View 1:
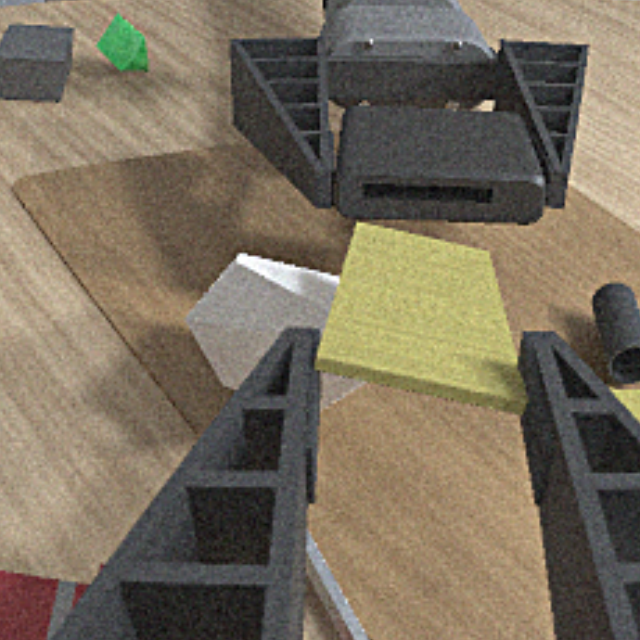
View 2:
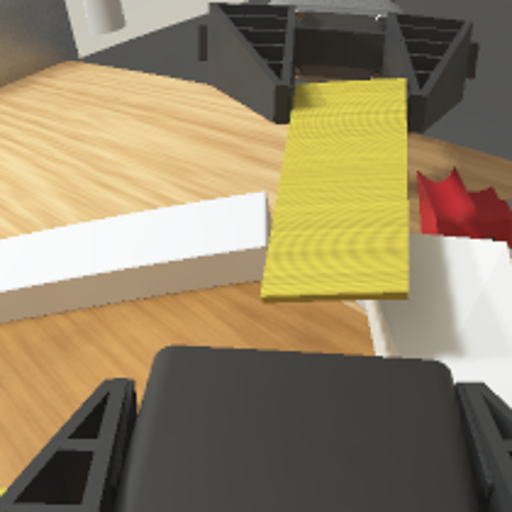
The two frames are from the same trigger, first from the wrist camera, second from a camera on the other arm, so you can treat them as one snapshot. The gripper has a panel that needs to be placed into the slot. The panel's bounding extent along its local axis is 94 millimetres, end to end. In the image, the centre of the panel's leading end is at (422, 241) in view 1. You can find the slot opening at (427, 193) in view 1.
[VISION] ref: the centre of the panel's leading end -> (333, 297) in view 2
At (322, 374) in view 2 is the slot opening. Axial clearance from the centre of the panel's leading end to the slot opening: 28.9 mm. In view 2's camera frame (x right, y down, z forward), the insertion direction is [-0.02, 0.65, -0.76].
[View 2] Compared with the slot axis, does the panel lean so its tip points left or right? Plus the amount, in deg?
Left, 4°
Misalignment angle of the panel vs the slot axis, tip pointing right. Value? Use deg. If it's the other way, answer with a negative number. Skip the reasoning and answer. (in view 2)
-4
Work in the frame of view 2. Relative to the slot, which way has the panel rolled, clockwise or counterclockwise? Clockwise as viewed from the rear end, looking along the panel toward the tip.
Clockwise
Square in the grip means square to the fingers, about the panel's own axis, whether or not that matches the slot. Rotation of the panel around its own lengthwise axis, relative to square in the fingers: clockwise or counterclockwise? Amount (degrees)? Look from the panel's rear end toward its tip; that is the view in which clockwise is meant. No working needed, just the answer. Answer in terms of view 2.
Clockwise, 11°
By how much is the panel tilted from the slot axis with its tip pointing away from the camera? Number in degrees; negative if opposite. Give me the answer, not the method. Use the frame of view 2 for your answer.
15
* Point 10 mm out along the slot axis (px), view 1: (429, 209)
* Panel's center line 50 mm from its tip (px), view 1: (422, 301)
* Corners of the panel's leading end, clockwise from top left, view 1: (357, 221), (488, 251), (486, 261), (355, 231)
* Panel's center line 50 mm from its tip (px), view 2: (344, 166)
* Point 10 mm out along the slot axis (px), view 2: (322, 346)
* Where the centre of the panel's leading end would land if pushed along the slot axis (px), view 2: (335, 372)
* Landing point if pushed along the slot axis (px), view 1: (418, 190)
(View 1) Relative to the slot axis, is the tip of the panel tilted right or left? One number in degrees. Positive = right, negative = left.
1
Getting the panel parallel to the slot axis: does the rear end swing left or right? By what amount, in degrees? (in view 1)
Right, 1°
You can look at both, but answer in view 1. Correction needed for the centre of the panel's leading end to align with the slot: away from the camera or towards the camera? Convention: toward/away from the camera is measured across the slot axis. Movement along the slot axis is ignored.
Away
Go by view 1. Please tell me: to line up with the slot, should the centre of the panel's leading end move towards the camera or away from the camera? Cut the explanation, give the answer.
Away
